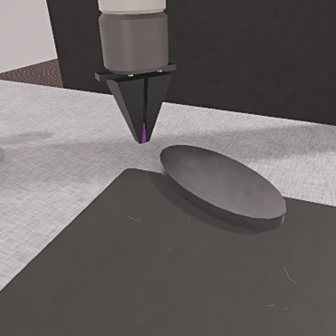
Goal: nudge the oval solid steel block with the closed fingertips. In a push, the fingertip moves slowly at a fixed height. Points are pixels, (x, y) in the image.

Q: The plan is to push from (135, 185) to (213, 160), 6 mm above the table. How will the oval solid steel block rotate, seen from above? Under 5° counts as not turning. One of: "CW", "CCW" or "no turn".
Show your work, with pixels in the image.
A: In the image, it goes mostly right.
The center of mass is at (214, 180).
The push's line passes above the center of mass.
Pushing right, above the center of mass, turns it clockwise.
Answer: CW
